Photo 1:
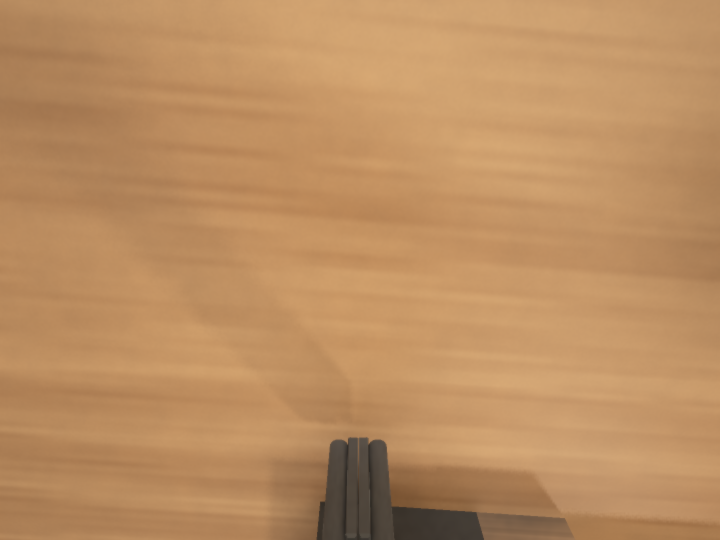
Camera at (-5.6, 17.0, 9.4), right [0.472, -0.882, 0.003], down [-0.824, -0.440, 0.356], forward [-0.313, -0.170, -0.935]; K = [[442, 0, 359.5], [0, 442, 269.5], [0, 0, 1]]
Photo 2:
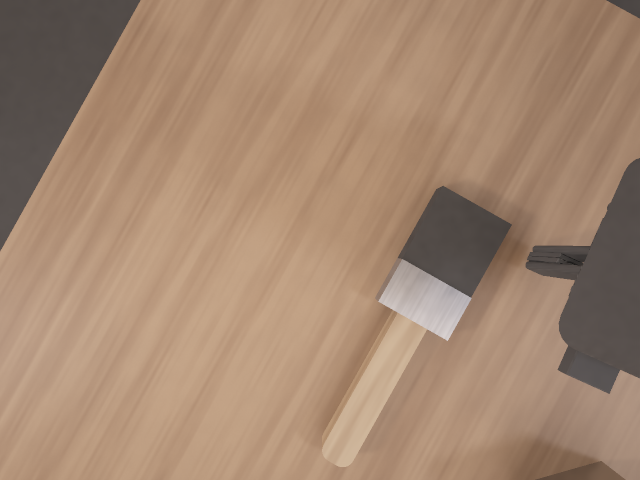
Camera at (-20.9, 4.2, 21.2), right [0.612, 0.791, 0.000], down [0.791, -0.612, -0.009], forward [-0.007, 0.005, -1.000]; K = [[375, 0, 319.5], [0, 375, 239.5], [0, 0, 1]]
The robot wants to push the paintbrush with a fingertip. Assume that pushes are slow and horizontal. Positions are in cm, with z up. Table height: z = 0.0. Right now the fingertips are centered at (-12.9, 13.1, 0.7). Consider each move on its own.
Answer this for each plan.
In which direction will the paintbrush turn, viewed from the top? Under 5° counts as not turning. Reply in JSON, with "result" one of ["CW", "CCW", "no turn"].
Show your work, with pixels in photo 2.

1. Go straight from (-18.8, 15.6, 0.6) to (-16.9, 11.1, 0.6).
Center of mass: (414, 310)
Path: (507, 148) to (464, 224)
Looking along the push, its line passes 0.1 cm left of the center of mass.
That leaves almost no lever to turn it.
Answer: {"result": "no turn"}

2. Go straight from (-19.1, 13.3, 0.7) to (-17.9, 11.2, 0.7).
Center of mass: (414, 310)
Path: (470, 168) to (454, 208)
The line of the push goes through the center of mass.
That leaves almost no lever to turn it.
Answer: {"result": "no turn"}

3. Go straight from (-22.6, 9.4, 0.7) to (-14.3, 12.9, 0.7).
Center of mass: (414, 310)
Path: (376, 161) to (519, 241)
Looking along the push, its line passes 6.1 cm left of the center of mass.
Pushing on the left turns it clockwise.
Answer: {"result": "CW"}

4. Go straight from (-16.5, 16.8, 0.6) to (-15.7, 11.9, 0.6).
Center of mass: (414, 310)
Path: (548, 167) to (488, 232)
The line of the push goes through the center of mass.
That leaves almost no lever to turn it.
Answer: {"result": "no turn"}

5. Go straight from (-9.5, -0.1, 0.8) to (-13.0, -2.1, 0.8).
Center of mass: (414, 310)
Path: (386, 459) to (317, 428)
Looking along the push, its line passes 8.0 cm left of the center of mass.
Pushing on the left turns it clockwise.
Answer: {"result": "CW"}

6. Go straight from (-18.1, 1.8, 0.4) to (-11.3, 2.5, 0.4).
Center of mass: (414, 310)
Path: (316, 310) to (401, 400)
Looking along the push, its line passes 3.9 cm right of the center of mass.
Pushing on the right turns it counterclockwise.
Answer: {"result": "CCW"}

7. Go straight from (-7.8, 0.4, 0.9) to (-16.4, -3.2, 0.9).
Center of mass: (414, 310)
Path: (412, 478) to (263, 393)
Looking along the push, its line passes 7.9 cm left of the center of mass.
Pushing on the left turns it clockwise.
Answer: {"result": "CW"}

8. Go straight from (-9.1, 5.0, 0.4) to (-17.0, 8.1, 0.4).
Center of mass: (414, 310)
Path: (462, 404) to (419, 256)
Looking along the push, its line passes 1.1 cm right of the center of mass.
Pushing on the right turns it counterclockwise.
Answer: {"result": "CCW"}
